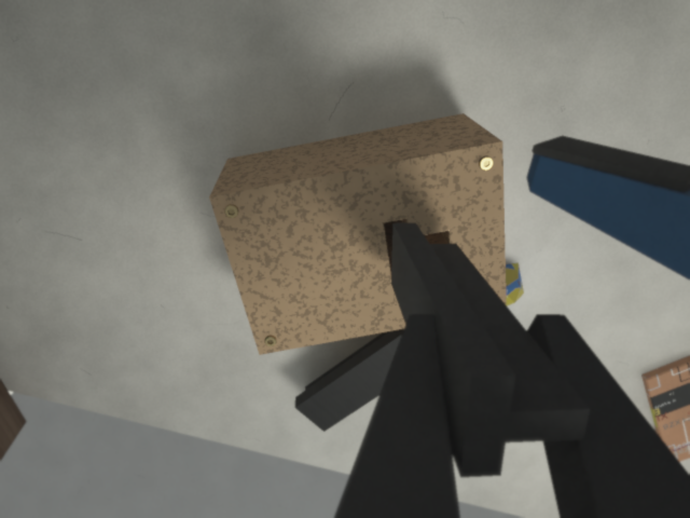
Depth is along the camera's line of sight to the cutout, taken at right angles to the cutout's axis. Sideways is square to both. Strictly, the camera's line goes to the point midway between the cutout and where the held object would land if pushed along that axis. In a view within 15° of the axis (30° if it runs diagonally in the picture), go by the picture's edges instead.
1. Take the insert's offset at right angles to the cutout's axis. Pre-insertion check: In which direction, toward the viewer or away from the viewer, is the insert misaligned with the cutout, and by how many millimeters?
Toward the viewer, 1.6 mm
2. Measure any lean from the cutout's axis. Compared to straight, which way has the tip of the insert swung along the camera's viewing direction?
Away from the camera
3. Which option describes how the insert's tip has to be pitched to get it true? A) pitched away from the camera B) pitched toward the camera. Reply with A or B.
B
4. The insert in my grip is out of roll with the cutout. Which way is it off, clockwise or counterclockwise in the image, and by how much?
Clockwise, by 10°.
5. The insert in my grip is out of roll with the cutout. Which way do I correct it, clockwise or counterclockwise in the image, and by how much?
Counterclockwise, by 10°.
